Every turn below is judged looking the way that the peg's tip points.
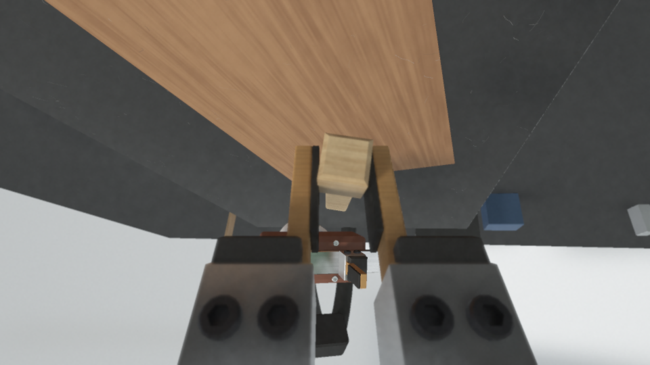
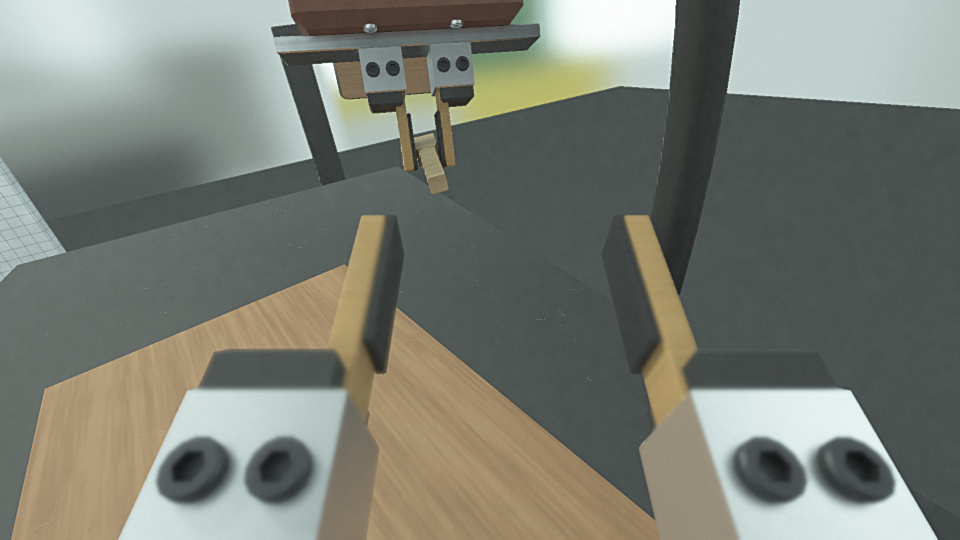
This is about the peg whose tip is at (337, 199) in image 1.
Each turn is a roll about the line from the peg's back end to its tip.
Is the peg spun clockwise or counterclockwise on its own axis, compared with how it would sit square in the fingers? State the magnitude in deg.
clockwise, 9 degrees
